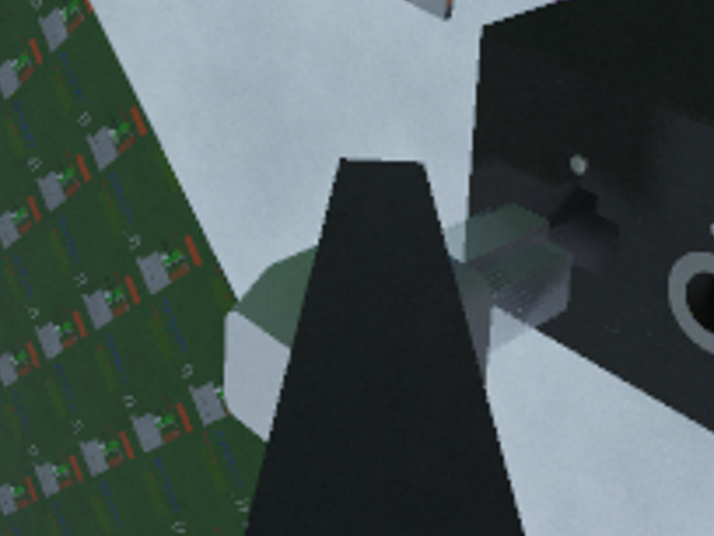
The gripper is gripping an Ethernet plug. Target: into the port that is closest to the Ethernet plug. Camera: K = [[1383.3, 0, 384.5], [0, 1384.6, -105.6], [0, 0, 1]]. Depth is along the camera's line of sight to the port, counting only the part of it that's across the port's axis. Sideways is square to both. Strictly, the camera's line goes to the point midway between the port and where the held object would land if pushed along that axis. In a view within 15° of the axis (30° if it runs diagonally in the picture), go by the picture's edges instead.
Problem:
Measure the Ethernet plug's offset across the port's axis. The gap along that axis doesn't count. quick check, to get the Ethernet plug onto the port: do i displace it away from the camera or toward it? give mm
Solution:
away from the camera, 3 mm
